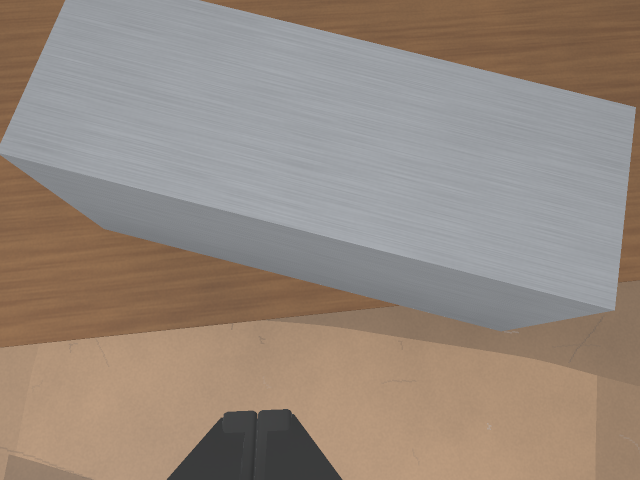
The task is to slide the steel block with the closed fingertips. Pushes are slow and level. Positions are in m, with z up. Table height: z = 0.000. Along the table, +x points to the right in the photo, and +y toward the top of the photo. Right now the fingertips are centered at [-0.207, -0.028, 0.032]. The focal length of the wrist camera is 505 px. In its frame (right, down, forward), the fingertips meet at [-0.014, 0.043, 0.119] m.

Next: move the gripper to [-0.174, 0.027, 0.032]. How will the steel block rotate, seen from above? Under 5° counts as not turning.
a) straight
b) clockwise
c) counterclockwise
c
